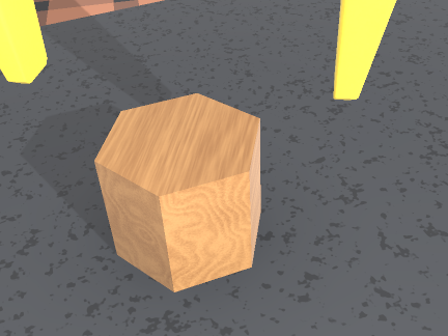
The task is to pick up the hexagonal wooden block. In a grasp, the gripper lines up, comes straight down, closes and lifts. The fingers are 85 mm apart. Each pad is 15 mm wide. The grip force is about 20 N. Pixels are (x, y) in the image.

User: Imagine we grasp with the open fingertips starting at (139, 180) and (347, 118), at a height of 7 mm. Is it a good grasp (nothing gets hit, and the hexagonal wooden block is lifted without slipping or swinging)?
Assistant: No
